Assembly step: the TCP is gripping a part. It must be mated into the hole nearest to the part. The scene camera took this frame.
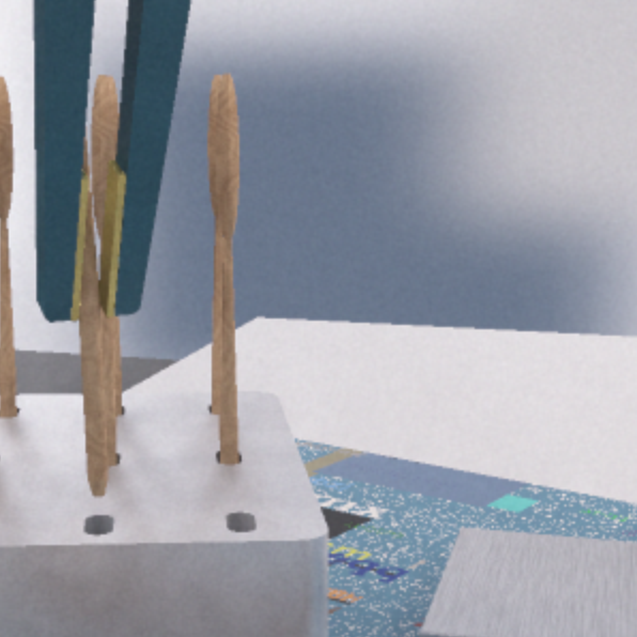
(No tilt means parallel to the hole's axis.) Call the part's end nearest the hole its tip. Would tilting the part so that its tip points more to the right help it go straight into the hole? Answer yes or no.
no
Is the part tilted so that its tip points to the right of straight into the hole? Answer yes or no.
yes
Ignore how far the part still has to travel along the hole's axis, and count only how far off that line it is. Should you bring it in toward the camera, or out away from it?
Out away from it
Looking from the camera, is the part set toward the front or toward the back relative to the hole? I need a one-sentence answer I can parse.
It is set toward the front.
